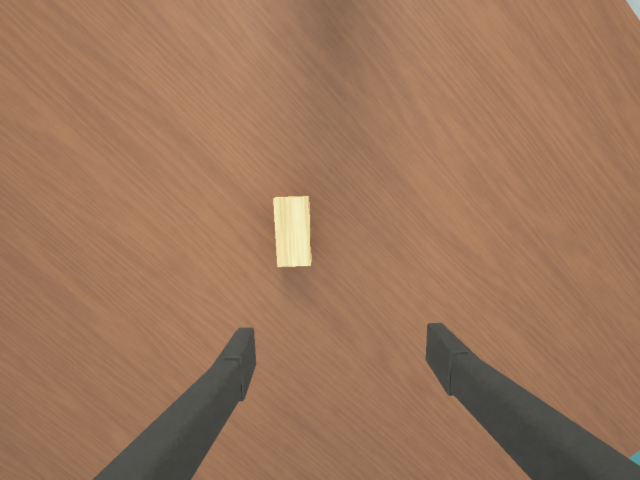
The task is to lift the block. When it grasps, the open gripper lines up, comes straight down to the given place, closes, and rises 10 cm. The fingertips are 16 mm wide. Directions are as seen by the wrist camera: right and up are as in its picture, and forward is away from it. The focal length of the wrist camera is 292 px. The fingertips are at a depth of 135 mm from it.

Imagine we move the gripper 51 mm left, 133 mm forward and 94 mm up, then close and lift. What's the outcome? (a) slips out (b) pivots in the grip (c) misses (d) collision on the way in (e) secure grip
a
